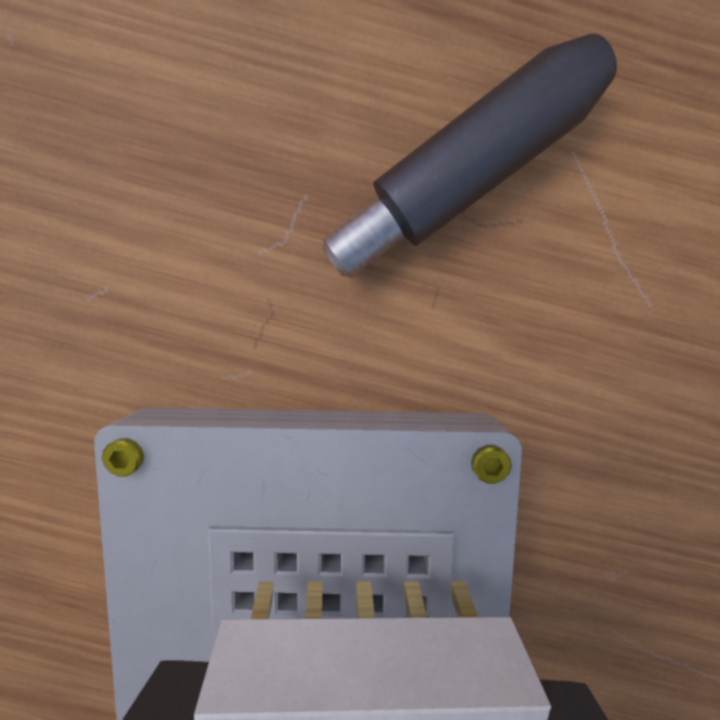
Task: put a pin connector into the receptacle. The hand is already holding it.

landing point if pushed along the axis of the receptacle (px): (362, 583)
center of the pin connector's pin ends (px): (361, 606)
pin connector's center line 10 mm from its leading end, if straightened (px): (361, 655)
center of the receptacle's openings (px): (330, 584)
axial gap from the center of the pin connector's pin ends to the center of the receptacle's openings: 5.8 mm
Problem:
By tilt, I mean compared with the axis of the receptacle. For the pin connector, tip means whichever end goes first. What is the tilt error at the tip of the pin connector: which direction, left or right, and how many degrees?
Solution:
Left, 4.4°
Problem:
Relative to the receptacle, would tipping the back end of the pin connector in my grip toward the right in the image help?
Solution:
No
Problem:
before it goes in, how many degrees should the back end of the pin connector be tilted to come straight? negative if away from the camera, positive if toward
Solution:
+8.3°
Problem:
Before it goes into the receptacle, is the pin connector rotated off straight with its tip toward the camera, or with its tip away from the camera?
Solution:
It's rotated with its tip toward the camera.
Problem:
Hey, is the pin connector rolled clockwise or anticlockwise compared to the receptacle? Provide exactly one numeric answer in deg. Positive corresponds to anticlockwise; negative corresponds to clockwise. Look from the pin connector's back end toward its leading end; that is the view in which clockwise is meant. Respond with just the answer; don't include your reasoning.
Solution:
-2.0
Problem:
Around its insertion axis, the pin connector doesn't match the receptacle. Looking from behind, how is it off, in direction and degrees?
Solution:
Clockwise by 2.0°
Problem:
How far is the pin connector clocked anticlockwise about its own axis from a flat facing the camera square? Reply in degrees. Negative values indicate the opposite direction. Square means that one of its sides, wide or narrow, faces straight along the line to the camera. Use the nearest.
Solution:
-6.4
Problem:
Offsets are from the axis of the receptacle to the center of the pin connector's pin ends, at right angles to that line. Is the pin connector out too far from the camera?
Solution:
No
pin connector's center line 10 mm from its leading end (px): (366, 663)
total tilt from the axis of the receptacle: 9.4°
